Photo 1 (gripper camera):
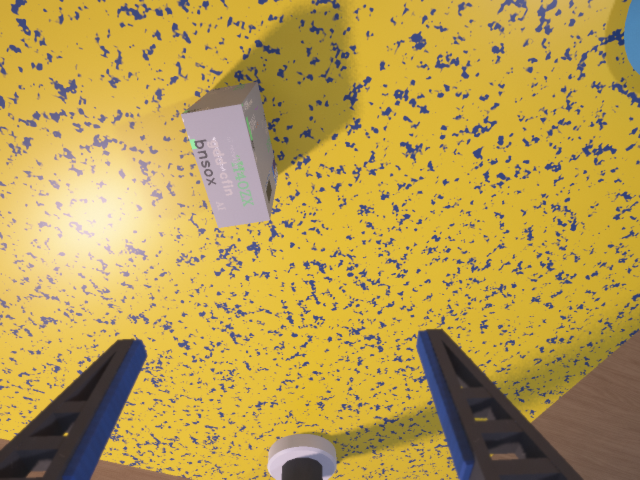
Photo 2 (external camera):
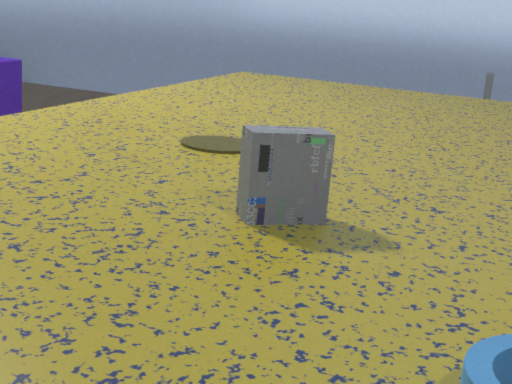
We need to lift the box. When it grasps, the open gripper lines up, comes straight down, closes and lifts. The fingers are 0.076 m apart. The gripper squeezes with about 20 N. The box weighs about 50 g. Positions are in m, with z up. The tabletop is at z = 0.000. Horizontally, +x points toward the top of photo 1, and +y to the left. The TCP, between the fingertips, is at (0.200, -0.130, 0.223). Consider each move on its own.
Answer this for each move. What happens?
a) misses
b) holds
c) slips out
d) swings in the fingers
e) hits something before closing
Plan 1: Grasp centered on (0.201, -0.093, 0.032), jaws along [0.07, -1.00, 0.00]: b
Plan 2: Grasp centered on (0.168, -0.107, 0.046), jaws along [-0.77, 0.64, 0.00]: c
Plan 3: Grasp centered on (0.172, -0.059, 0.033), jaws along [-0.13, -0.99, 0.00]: e
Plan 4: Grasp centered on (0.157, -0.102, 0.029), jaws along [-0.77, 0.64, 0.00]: c
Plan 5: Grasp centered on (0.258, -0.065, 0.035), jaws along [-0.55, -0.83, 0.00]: e
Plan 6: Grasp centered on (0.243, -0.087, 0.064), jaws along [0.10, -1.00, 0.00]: a
